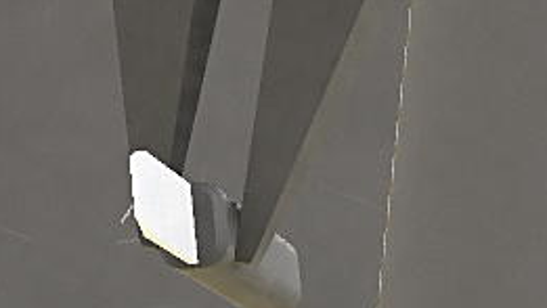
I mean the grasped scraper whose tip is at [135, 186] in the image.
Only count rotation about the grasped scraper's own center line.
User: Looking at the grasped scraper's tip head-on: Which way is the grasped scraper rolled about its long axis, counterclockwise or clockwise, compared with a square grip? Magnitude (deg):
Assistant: 16° counterclockwise
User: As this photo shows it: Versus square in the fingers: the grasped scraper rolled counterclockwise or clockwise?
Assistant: Counterclockwise
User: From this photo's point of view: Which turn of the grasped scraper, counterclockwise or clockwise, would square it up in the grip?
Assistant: Clockwise
